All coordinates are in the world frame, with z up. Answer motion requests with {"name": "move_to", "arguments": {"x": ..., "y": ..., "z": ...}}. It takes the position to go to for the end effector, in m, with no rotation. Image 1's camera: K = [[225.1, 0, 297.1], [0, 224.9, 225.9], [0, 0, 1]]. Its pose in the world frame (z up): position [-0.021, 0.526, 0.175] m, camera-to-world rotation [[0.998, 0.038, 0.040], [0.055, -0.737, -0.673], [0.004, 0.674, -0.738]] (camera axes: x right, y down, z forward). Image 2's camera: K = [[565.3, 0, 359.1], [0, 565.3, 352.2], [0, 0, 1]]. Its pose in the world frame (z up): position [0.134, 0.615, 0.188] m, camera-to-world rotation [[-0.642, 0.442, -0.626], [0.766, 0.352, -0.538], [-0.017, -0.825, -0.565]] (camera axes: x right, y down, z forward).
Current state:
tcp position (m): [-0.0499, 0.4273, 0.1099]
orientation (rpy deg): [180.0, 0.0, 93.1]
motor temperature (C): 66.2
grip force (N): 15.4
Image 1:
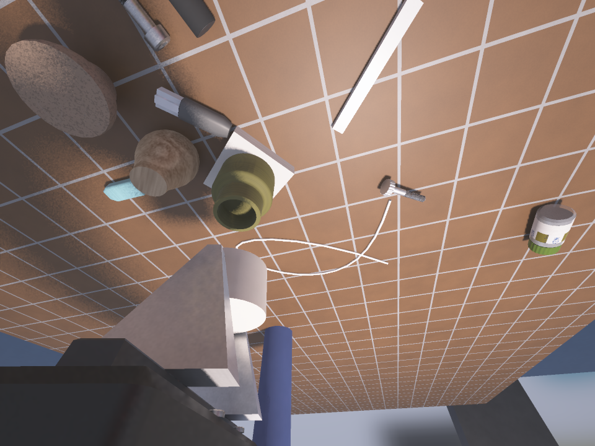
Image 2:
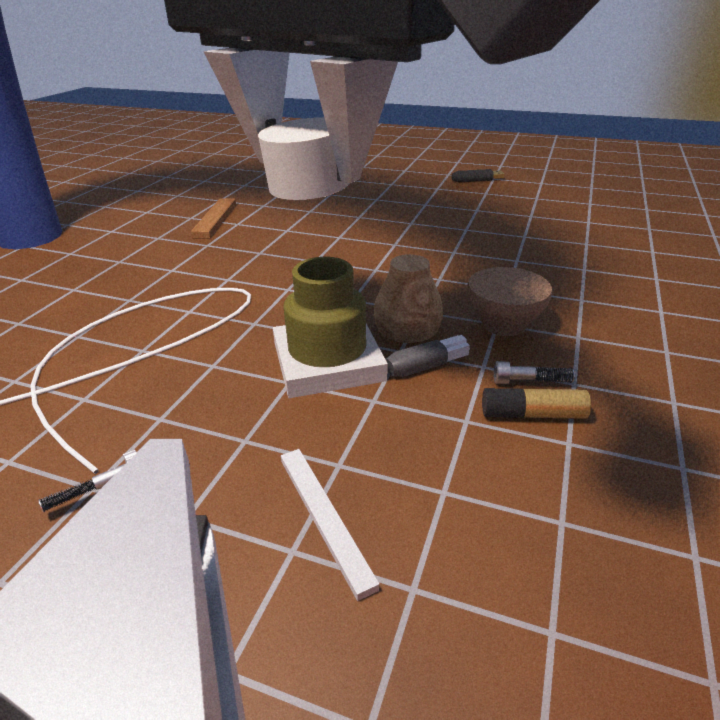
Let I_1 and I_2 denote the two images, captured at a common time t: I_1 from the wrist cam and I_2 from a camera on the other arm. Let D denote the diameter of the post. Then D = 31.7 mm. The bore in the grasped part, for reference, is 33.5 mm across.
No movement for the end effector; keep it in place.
{"name": "move_to", "arguments": {"x": -0.0499, "y": 0.4273, "z": 0.1099}}
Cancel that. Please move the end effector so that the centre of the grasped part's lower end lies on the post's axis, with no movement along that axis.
{"name": "move_to", "arguments": {"x": -0.0551, "y": 0.4270, "z": 0.1099}}
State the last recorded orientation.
[180.0, 0.0, 93.1]
